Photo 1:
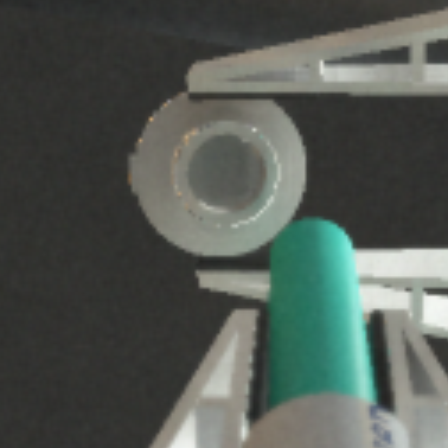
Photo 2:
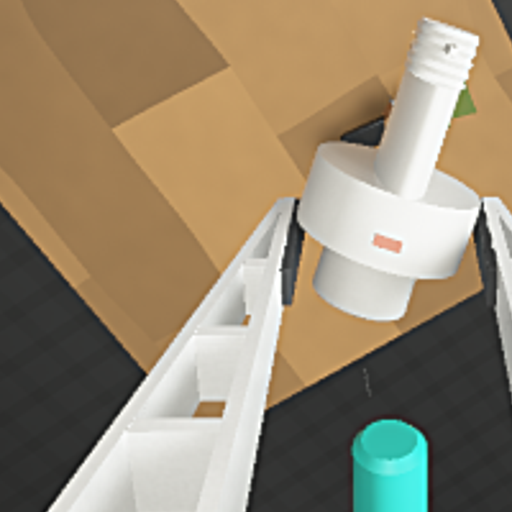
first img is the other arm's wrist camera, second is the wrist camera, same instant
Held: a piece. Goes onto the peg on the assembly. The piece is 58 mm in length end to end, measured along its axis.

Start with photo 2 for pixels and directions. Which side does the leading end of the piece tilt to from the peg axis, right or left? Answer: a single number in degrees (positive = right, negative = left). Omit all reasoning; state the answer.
-18.8
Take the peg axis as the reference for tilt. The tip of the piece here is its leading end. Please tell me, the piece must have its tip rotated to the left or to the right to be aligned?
To the right.
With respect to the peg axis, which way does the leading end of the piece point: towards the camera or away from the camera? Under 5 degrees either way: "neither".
towards
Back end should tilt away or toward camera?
toward
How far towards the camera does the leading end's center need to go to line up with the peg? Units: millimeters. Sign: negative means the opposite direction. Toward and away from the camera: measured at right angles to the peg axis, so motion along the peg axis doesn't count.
15.3
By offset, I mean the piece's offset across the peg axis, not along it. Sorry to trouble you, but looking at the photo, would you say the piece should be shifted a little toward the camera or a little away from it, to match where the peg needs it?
toward
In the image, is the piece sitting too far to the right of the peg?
No
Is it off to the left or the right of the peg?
left
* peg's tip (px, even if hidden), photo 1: x=311, y=252
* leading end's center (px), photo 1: x=227, y=173
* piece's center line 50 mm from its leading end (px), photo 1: x=208, y=161
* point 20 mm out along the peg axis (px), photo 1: x=308, y=204
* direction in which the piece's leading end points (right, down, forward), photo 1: [0.17, -0.07, -0.98]
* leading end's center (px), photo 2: x=358, y=296
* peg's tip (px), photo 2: x=389, y=439
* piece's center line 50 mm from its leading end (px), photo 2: x=436, y=65
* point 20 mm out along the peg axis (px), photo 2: x=389, y=347
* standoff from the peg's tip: 21.5 mm
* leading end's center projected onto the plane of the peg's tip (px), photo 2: x=359, y=387
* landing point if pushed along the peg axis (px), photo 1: x=221, y=221
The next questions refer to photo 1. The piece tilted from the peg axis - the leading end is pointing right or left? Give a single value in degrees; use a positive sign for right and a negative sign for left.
7.3
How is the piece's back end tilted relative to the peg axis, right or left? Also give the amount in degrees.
left, 7.3 degrees
